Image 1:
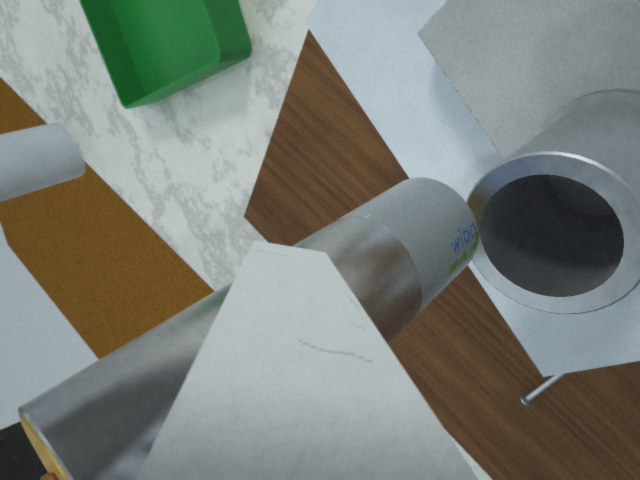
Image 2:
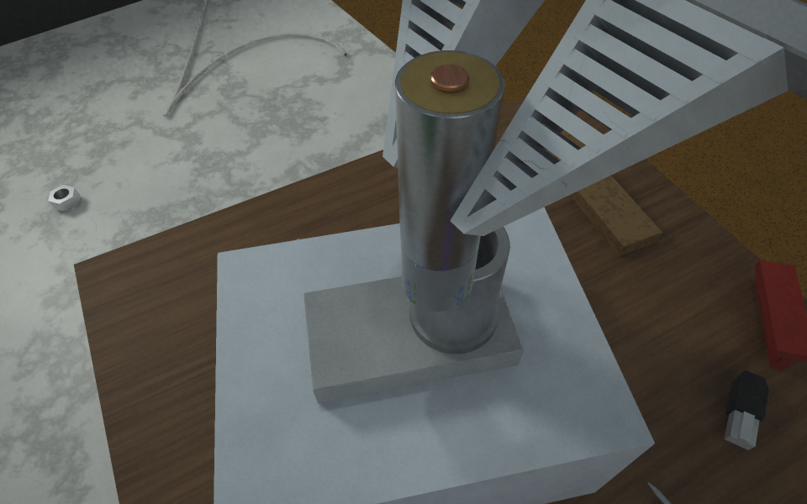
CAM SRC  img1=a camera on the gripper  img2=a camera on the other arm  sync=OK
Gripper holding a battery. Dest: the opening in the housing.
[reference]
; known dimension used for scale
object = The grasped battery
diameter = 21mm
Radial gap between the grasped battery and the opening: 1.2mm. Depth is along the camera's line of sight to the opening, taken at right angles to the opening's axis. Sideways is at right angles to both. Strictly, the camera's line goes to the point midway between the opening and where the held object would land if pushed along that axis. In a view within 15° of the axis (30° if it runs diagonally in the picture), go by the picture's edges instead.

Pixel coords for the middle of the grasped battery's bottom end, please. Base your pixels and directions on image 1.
(427,227)
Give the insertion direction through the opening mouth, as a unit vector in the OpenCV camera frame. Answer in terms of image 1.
[0.65, -0.40, 0.65]
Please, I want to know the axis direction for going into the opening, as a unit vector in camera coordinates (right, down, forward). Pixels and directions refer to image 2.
[0.01, 0.59, 0.81]
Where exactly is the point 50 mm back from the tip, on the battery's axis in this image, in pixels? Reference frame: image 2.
(444,157)
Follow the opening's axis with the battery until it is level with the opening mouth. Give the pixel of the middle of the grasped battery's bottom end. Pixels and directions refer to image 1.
(438,219)
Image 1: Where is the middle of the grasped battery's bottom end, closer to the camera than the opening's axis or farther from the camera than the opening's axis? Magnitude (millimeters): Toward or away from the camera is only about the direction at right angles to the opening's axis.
Farther, 12.6 mm
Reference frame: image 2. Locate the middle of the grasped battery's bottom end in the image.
(437,281)
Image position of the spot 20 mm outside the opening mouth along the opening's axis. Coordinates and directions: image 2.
(467,200)
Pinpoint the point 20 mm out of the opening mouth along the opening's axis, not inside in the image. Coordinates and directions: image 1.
(501,291)
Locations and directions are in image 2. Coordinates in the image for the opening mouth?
(462,241)
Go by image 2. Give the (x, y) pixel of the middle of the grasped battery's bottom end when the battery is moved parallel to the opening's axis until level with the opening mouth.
(436,289)
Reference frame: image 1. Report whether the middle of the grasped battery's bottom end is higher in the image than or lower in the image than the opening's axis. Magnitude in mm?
Higher, 16.1 mm
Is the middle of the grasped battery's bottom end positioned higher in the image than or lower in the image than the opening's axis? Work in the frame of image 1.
Higher
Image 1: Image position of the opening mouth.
(544,238)
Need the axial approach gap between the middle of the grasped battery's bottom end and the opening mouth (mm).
4.5 mm
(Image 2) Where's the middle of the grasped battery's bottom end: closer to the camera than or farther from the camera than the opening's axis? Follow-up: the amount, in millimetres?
Closer, 19.4 mm
